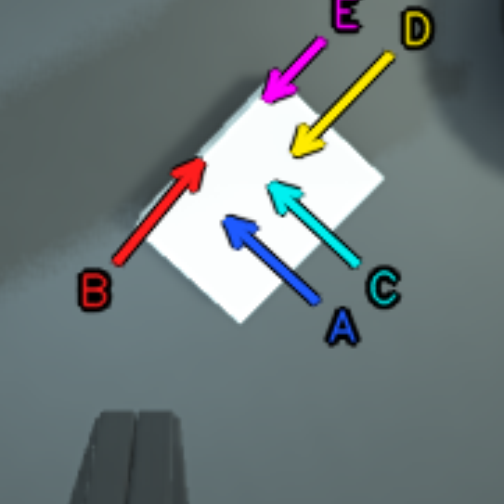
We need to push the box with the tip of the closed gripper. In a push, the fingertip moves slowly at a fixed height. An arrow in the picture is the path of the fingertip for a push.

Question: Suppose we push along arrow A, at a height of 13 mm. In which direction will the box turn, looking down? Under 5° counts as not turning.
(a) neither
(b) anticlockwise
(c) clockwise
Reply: c
